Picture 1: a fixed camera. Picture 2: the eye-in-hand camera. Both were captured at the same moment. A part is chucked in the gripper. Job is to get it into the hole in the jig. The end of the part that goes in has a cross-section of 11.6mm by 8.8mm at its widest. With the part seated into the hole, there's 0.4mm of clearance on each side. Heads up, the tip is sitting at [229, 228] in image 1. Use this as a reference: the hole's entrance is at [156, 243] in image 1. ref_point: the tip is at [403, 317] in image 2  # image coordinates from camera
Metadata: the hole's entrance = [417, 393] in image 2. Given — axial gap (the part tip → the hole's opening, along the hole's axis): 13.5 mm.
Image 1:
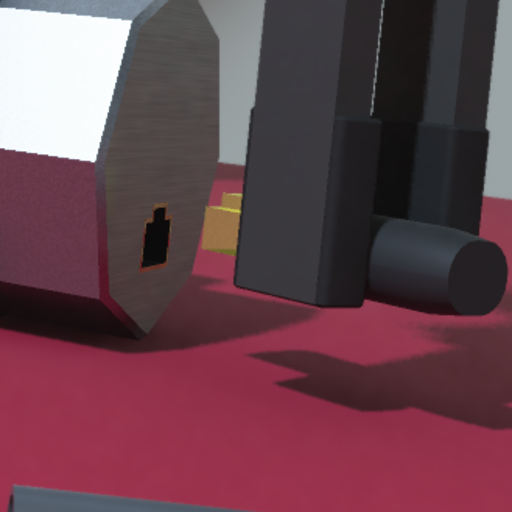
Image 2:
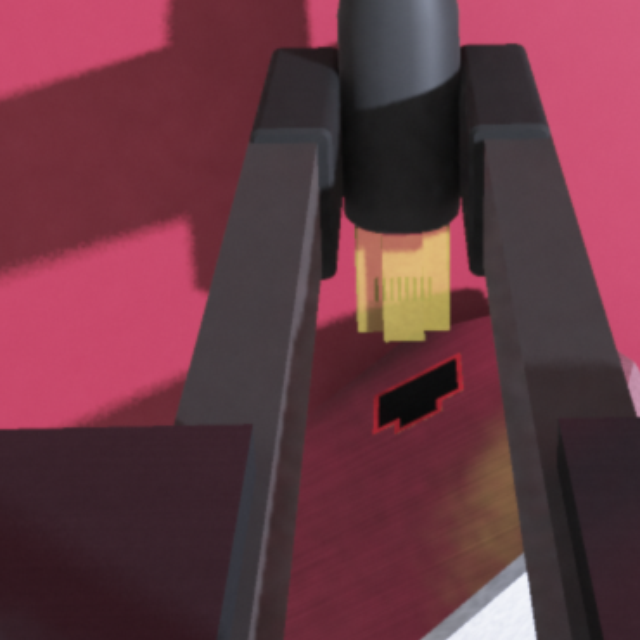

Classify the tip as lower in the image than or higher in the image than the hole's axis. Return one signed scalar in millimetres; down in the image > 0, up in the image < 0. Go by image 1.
-4

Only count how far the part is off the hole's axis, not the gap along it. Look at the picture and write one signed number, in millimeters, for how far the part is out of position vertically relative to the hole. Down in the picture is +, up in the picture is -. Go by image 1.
-4 mm

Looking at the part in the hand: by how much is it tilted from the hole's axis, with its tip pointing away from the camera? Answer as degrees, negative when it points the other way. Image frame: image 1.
29.0

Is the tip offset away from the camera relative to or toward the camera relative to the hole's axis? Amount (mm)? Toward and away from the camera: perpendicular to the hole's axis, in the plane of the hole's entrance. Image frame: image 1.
toward, 6 mm

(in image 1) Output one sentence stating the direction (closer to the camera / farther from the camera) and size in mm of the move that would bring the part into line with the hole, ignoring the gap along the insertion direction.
Move it 6 mm farther from the camera.

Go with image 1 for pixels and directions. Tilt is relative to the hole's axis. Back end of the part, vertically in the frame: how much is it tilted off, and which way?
2.0°, down

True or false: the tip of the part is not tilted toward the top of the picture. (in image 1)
False
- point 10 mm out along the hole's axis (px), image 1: [214, 252]
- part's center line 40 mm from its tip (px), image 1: [435, 269]
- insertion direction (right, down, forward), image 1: [-0.88, -0.11, 0.46]
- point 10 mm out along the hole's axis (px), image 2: [380, 337]
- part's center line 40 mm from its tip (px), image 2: [398, 22]
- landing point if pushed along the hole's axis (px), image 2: [455, 396]
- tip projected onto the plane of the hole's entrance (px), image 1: [148, 215]

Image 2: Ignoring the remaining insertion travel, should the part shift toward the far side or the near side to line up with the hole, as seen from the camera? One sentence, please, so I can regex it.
It should shift toward the far side.
